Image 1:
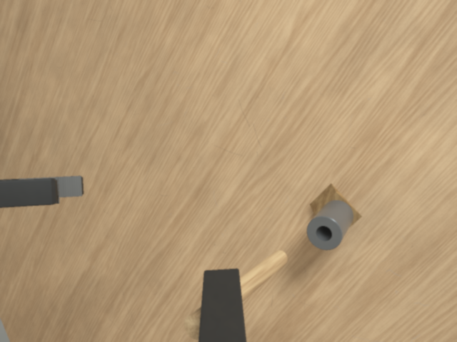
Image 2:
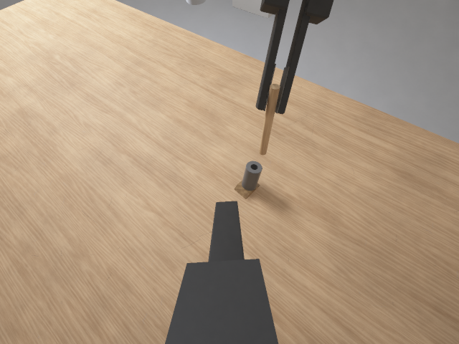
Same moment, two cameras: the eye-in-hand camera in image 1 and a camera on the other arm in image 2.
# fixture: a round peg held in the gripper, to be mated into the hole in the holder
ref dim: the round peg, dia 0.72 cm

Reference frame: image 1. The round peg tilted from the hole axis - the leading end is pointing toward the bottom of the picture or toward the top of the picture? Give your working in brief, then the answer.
Leading end at (280, 257)
50 mm back along its center line: (227, 300)
If it were straight, that would be at (230, 314)
The difference has a component of 12.4 px toward the top of the picture
At about 2.66 px/mm, that's 12.4 / 2.66 = 4.7 mm
Its tail end leans asin(4.7 / 50) = 5° that way, so its leading end points toward the bottom of the picture
So: Down
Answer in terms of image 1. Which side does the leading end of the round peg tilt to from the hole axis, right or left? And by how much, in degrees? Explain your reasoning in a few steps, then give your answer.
Leading end at (280, 257)
50 mm back along its center line: (227, 300)
If it were straight, that would be at (230, 314)
The difference has a component of 3.1 px left
At about 2.72 px/mm, that's 3.1 / 2.72 = 1.1 mm
Its tail end leans asin(1.1 / 50) = 1° that way, so its leading end points right
So: Right, 1°
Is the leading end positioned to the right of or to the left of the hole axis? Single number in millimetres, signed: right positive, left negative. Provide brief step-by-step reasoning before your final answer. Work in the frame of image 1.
Leading end at (280, 257), hole at (324, 233)
Gap along the axis ≈ 36.4 mm
Pushed straight in, it lands at (302, 232)
Its miss has a component of 21.5 px left
Scale that way ≈ 1.88 px/mm
Offset = 21.5 / 1.88 = 11.4 mm
So: -11.4
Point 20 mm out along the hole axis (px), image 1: (314, 247)
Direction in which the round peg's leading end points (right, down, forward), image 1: [0.49, -0.08, 0.87]
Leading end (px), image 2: (262, 152)
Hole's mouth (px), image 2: (254, 167)
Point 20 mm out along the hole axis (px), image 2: (257, 155)
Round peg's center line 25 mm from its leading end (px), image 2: (266, 133)
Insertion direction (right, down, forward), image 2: [-0.11, 0.63, 0.77]
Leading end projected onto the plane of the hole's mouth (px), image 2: (255, 175)
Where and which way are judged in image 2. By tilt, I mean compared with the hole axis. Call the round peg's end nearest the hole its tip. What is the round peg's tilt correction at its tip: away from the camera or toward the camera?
The tip needs 2° toward the camera.
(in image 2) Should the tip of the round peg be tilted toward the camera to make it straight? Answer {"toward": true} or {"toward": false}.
{"toward": true}
